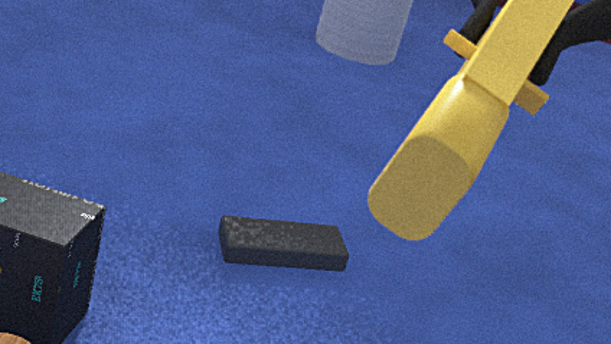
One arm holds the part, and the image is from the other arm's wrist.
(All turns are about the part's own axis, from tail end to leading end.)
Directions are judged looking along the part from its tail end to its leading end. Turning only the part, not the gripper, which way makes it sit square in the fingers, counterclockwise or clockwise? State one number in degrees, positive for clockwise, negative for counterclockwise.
17

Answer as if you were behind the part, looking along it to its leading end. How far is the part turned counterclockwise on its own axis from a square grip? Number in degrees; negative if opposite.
17

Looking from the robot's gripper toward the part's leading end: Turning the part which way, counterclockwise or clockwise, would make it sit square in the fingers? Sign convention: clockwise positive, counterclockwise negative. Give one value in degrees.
17

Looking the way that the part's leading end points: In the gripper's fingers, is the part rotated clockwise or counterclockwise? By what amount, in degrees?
counterclockwise, 17°
